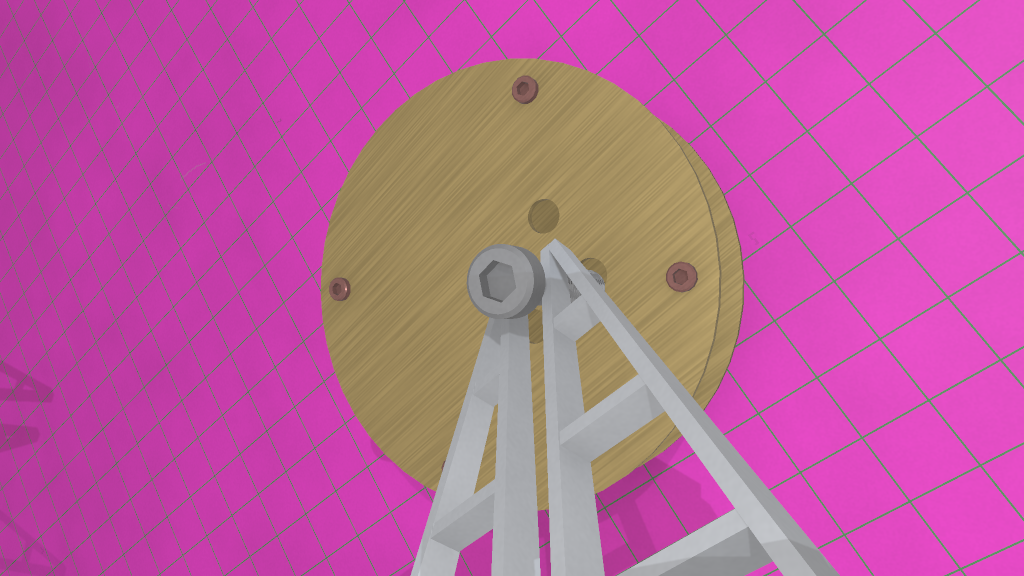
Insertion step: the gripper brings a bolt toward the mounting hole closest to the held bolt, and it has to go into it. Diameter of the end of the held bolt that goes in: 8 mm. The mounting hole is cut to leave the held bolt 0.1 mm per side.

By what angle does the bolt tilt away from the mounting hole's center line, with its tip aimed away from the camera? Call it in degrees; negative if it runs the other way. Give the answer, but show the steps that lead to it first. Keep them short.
If it were straight, the bolt would be seen about 22° from end-on
It's seen about 20° from end-on
Its tail end leans 22 - 20 = 2° toward the camera, so its tip points away from the camera
Answer: 2

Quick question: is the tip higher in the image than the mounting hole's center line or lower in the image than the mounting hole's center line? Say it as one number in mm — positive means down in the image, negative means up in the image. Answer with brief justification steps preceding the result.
Tip at (588, 288), mounting hole at (590, 275)
Gap along the axis ≈ 6.1 mm
Pushed straight in, it lands at (598, 288)
Its miss has a component of 12.1 px down in the image
Scale that way ≈ 4.39 px/mm
Offset = 12.1 / 4.39 = 2.8 mm
Answer: 2.8

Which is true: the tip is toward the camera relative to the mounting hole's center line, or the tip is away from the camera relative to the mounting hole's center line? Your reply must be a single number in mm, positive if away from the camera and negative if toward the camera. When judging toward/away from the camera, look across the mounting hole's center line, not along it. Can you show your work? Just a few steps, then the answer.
Tip at (588, 288), mounting hole at (590, 275)
Gap along the axis ≈ 6.1 mm
Pushed straight in, it lands at (598, 288)
Its miss has a component of 9.6 px toward the camera
Scale that way ≈ 4.11 px/mm
Offset = 9.6 / 4.11 = 2.3 mm
Answer: -2.3
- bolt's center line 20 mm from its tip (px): (554, 285)
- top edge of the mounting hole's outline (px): (591, 257)
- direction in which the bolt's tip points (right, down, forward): [0.44, 0.02, 0.90]
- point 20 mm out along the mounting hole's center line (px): (553, 272)
